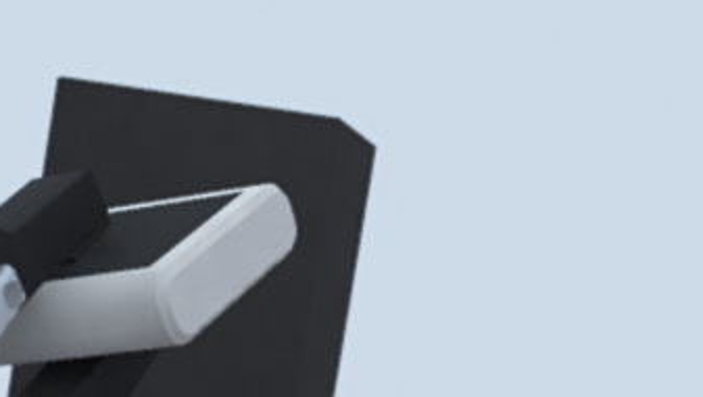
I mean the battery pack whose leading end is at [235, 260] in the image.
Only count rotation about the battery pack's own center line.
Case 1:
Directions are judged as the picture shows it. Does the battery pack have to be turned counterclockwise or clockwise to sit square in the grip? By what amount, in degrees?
8° counterclockwise
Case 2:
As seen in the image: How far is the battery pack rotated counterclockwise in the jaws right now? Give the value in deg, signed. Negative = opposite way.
-8
